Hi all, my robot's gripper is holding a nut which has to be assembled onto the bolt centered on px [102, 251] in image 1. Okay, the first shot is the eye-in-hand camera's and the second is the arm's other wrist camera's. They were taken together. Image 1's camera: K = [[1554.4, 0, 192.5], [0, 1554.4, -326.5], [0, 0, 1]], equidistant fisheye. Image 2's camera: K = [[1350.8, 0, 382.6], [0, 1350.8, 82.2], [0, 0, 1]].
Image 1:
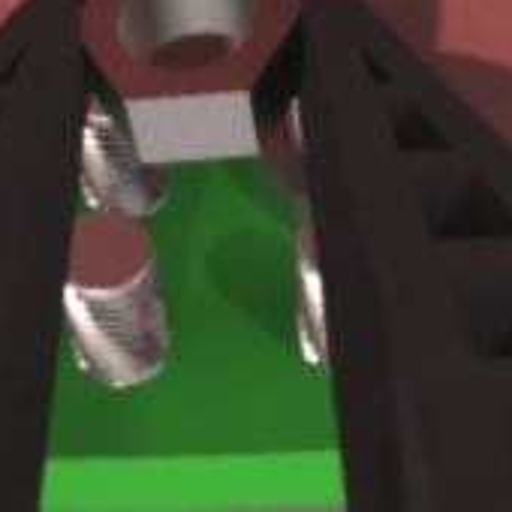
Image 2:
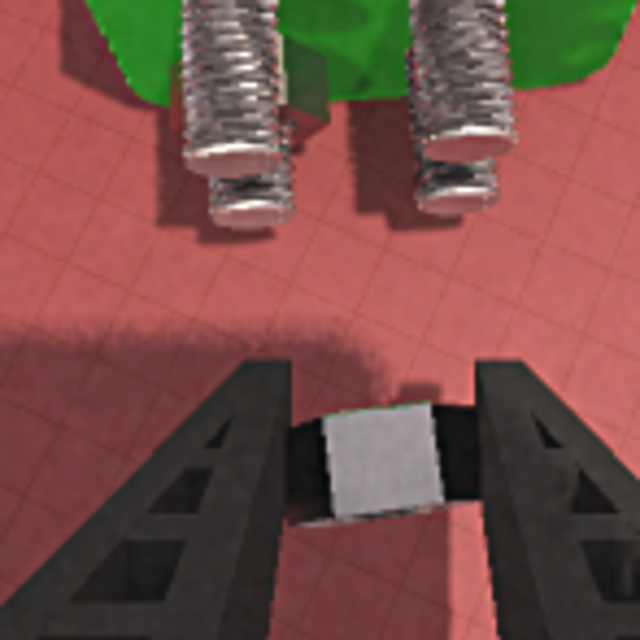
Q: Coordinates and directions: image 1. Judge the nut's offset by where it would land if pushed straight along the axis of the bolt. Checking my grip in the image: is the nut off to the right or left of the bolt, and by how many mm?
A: Right, 10.8 mm
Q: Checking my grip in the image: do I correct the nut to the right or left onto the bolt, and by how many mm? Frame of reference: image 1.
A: Left, 10.8 mm
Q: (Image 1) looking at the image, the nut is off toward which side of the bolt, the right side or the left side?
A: the right side
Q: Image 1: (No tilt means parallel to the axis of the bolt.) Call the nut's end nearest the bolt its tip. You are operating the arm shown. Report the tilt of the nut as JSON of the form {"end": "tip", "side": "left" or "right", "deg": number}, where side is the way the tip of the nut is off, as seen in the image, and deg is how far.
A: {"end": "tip", "side": "right", "deg": 3.5}
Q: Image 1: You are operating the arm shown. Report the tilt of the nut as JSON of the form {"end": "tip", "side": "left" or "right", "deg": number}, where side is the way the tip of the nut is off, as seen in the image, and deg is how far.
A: {"end": "tip", "side": "right", "deg": 3.5}
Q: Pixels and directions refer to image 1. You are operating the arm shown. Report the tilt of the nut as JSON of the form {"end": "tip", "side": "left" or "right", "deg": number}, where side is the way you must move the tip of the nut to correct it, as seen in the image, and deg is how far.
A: {"end": "tip", "side": "left", "deg": 3.5}
